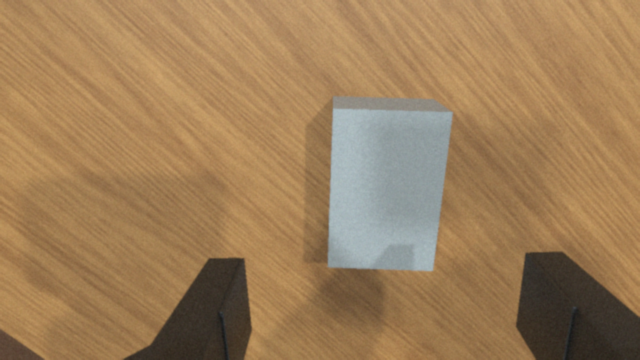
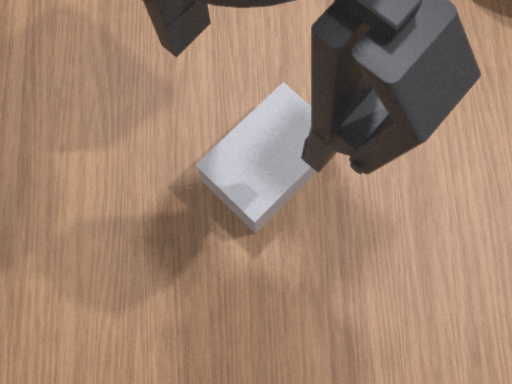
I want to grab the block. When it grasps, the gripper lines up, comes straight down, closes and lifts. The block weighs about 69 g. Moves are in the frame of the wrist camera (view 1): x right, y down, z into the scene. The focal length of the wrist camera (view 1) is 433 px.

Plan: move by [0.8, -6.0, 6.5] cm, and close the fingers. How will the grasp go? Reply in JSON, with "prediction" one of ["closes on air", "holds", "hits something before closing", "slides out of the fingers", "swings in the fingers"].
{"prediction": "holds"}

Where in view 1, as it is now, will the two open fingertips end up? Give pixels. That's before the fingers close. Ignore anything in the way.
[297, 97] and [463, 92]

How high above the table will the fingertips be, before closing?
1.0 cm
